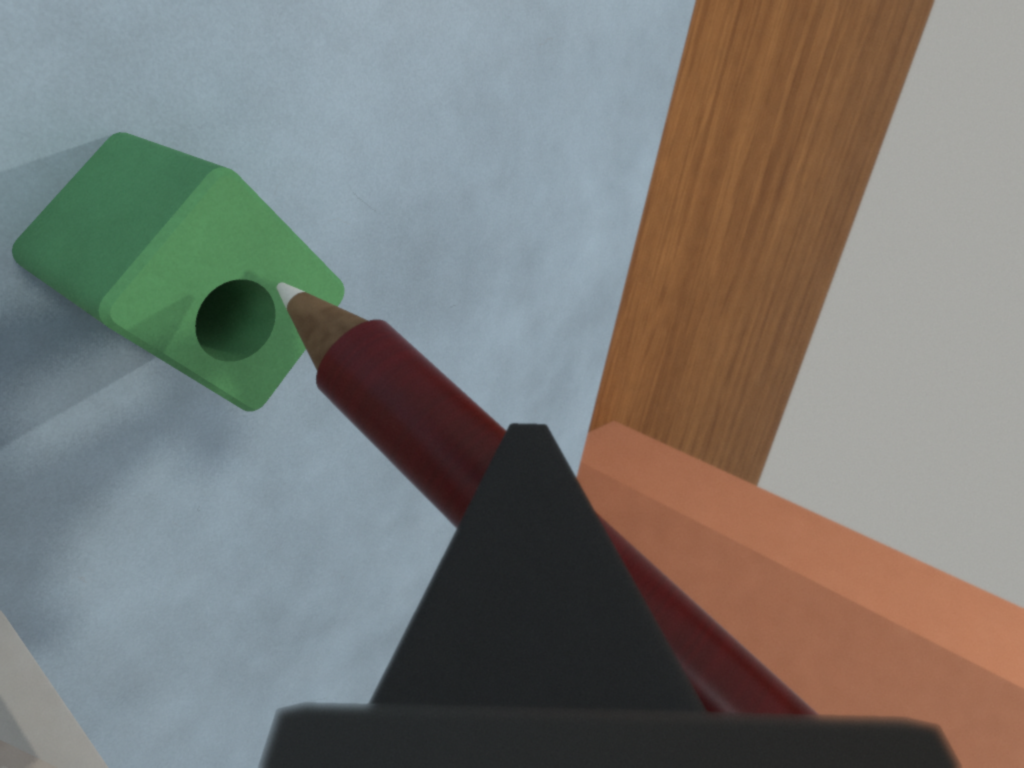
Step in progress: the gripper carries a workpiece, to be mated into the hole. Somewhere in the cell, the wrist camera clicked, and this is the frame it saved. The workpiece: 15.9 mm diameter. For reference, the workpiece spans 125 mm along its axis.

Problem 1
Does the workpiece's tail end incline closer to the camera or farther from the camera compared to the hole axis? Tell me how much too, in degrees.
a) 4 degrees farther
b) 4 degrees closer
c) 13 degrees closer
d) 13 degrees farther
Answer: d
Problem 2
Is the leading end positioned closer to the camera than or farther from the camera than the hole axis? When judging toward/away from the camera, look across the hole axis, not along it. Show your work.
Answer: Leading end at (280, 286), hole at (237, 321)
Gap along the axis ≈ 11.1 mm
Pushed straight in, it lands at (245, 269)
Its miss has a component of 18.4 px closer to the camera
Scale that way ≈ 4.71 px/mm
Offset = 18.4 / 4.71 = 3.9 mm
Answer: closer
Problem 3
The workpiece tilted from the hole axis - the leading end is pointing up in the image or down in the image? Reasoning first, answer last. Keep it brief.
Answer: Leading end at (280, 286)
50 mm back along its center line: (477, 474)
If it were straight, that would be at (494, 389)
The difference has a component of 84.3 px down in the image
At about 6.91 px/mm, that's 84.3 / 6.91 = 12.2 mm
Its tail end leans asin(12.2 / 50) = 14° that way, so its leading end points up in the image
Answer: up
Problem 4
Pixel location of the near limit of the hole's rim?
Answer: (201, 304)
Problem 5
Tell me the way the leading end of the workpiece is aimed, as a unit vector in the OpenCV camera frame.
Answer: [-0.71, -0.62, 0.32]
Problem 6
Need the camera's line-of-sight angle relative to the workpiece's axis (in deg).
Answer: 52 degrees
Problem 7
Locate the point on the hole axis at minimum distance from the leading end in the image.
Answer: (271, 340)
